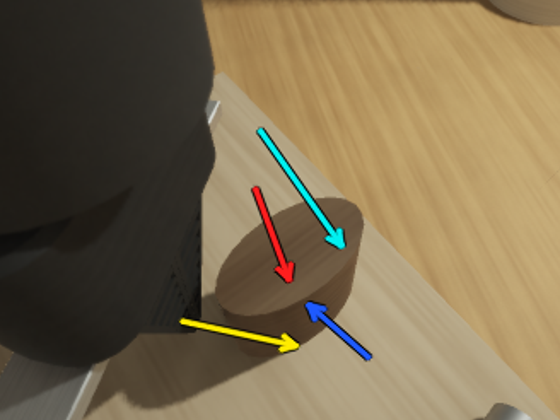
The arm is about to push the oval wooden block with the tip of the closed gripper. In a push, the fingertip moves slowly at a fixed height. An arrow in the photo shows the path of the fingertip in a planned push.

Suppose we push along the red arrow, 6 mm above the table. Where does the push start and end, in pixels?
From (255, 189) to (289, 279)

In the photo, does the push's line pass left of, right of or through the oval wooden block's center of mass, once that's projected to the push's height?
Through it

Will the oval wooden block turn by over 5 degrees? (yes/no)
no
